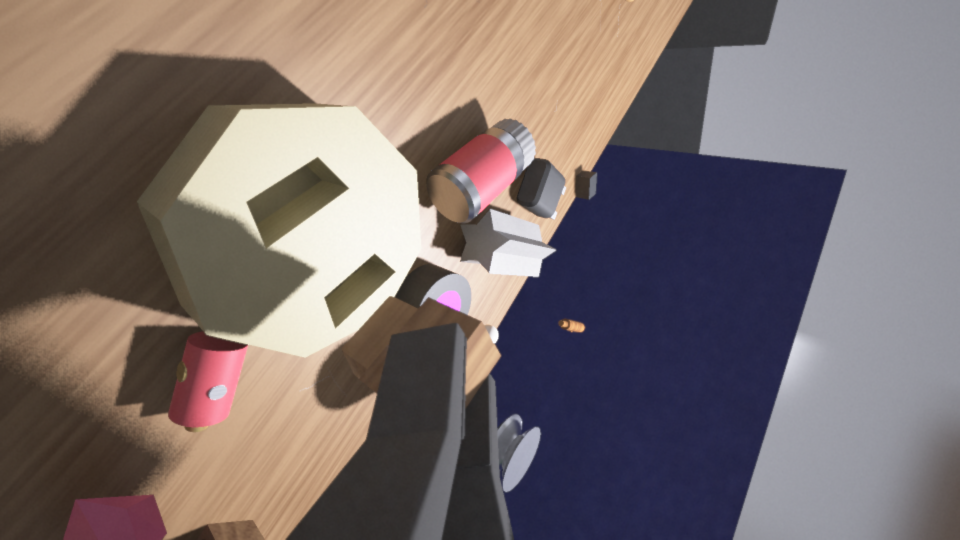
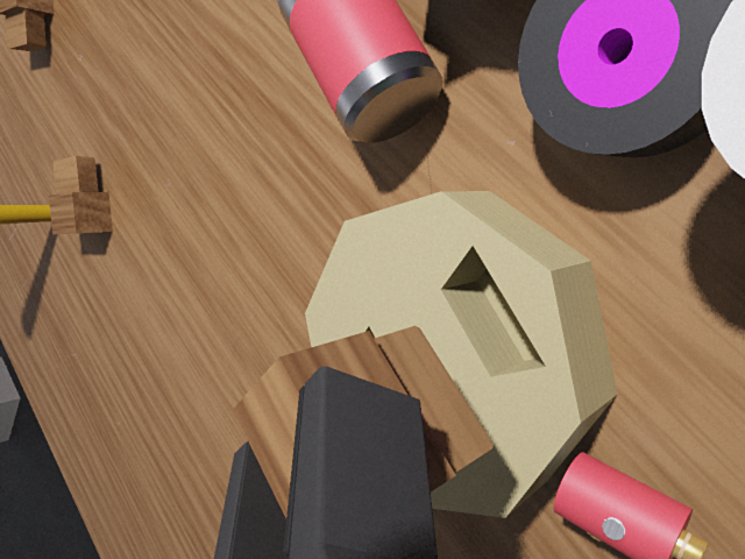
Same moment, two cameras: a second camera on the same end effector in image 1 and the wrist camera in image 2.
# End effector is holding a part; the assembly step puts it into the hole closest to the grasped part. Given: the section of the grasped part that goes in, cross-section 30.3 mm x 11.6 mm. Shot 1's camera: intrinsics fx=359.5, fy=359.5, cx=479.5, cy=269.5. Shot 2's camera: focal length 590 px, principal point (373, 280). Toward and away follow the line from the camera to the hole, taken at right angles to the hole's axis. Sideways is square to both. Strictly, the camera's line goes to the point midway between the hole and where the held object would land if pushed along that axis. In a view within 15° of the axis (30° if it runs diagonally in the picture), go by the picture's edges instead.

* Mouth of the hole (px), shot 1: (359, 287)
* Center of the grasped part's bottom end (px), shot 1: (374, 329)
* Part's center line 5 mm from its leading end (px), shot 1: (383, 335)
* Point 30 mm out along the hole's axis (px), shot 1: (406, 313)
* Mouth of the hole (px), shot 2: (486, 318)
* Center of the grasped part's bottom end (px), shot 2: (439, 395)
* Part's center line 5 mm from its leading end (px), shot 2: (425, 401)
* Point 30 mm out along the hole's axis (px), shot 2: (417, 341)
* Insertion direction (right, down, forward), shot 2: [0.65, -0.12, 0.75]
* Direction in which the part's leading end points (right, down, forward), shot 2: [0.68, -0.14, 0.72]
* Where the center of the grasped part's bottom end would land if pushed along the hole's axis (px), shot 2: (500, 366)
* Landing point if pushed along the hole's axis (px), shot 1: (331, 302)
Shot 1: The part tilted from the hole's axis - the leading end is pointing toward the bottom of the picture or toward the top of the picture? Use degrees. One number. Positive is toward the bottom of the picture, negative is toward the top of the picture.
1
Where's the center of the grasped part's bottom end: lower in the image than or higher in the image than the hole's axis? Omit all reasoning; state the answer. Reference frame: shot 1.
Lower
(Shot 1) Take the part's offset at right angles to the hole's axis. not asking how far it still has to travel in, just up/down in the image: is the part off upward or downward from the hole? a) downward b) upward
a
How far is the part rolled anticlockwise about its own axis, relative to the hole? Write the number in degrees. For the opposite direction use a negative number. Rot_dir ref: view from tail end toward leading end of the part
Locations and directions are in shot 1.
5
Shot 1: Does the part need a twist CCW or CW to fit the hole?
It needs a 5° twist CW.
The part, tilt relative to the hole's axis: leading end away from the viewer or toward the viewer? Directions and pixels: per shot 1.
Away
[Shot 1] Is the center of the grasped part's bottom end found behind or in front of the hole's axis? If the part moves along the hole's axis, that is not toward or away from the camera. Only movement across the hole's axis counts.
In front
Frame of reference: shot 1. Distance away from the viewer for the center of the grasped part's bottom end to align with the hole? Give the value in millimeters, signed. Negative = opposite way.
7.1
